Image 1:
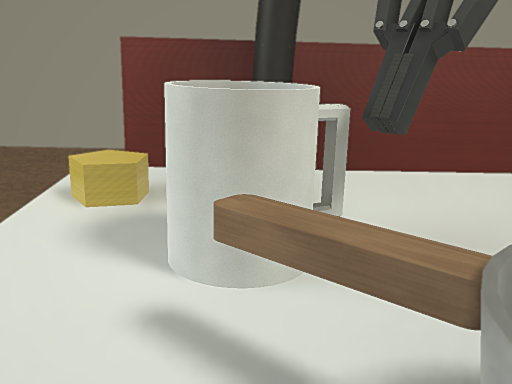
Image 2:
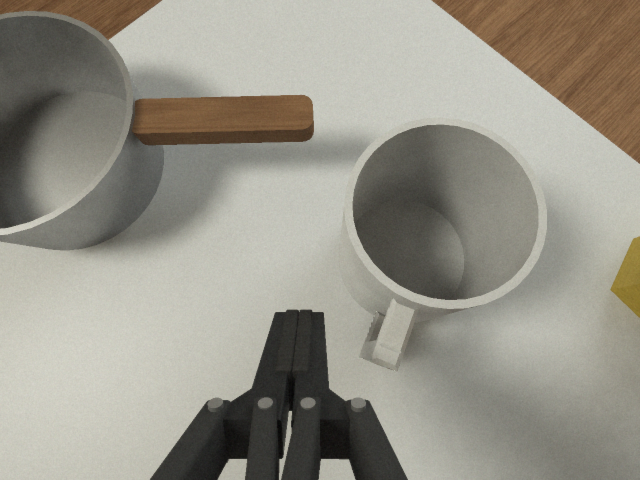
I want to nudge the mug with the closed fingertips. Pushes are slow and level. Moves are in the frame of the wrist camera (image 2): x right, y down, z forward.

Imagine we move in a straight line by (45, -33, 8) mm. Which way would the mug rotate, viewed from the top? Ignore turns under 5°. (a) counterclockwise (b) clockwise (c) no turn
c

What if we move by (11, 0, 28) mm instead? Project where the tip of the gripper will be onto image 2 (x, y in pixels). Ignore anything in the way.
(323, 315)

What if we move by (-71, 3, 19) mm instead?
(157, 325)

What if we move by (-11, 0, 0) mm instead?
(275, 327)

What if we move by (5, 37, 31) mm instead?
(312, 385)
